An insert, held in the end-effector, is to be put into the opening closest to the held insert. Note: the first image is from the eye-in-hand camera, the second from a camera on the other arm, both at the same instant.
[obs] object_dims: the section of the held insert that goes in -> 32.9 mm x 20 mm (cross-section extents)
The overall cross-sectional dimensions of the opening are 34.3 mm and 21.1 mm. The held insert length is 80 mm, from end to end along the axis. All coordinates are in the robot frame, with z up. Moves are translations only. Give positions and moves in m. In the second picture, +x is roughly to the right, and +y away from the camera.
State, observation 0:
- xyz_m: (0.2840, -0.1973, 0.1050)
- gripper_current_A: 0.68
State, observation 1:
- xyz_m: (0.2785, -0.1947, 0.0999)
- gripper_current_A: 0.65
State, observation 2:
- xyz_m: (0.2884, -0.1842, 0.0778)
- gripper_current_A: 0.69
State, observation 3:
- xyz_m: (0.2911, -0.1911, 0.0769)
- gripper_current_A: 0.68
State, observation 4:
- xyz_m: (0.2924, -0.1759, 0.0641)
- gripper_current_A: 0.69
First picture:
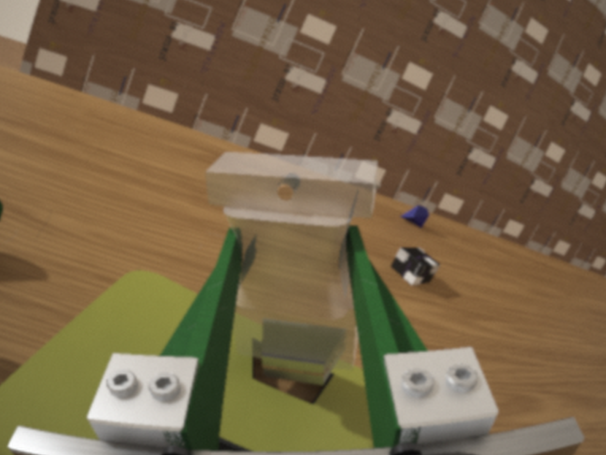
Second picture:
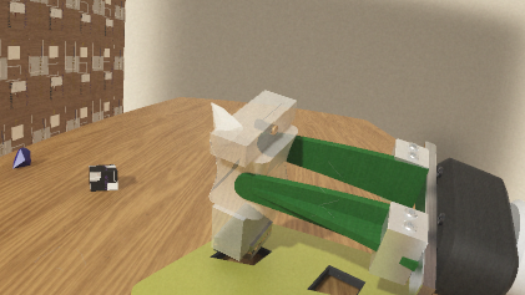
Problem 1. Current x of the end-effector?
0.2924
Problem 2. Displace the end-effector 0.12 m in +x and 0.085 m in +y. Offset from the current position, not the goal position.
(0.1200, 0.0850, 0.0000)
